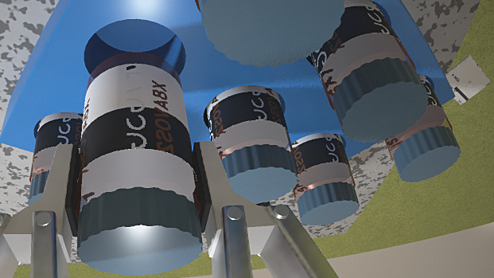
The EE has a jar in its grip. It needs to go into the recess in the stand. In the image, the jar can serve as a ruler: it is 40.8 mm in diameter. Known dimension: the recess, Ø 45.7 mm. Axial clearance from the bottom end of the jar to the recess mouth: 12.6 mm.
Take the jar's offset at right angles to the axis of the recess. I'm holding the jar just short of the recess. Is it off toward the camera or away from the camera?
It's off away from the camera.
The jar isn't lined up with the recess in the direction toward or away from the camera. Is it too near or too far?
Too far
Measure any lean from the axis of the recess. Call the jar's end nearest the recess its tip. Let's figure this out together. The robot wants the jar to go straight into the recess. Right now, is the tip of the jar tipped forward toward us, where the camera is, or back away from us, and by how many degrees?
Back away from us, 6 degrees.
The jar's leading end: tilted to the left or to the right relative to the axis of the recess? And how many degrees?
Left, 2°
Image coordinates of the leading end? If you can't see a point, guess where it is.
(134, 87)
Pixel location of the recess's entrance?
(134, 59)
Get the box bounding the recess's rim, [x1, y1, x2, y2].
[83, 19, 185, 93]
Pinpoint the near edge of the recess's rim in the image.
(136, 18)
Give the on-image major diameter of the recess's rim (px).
102 px
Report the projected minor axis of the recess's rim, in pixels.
74 px
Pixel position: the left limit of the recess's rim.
(83, 59)
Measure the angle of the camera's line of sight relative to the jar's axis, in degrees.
40°
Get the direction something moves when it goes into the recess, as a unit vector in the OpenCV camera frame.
[-0.04, -0.87, 0.49]
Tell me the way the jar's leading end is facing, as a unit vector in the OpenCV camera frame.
[-0.08, -0.81, 0.58]
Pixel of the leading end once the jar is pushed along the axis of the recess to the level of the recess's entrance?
(134, 68)
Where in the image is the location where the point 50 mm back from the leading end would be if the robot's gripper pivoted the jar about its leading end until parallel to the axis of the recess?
(132, 191)
